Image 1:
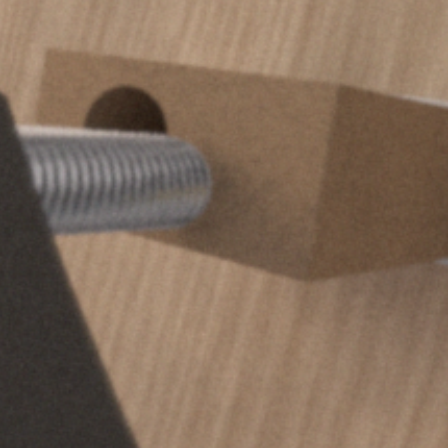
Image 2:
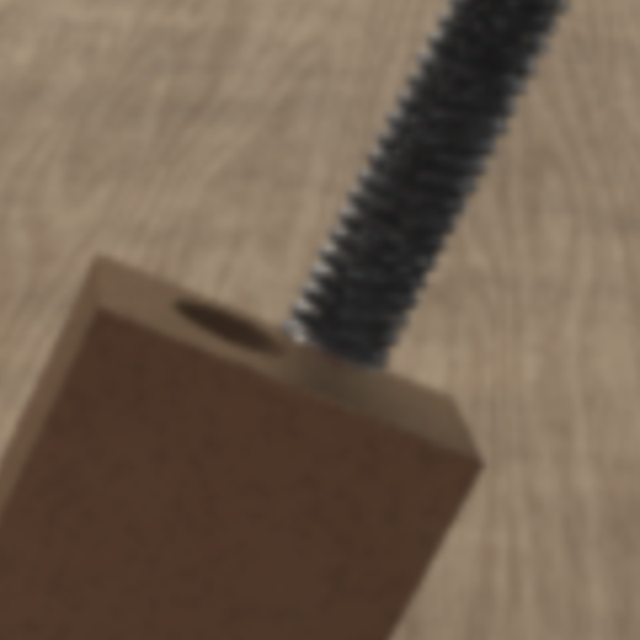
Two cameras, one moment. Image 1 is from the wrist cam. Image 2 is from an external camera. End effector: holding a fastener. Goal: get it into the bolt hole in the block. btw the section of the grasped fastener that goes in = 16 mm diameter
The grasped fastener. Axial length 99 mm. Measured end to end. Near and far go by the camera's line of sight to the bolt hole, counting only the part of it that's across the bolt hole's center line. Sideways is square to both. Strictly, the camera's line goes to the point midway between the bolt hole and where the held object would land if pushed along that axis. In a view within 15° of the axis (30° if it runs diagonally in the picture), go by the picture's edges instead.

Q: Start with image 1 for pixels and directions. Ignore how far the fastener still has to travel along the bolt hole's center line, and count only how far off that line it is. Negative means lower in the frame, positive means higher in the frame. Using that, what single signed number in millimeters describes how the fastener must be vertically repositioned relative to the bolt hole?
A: +8 mm
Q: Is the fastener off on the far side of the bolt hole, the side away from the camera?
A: No
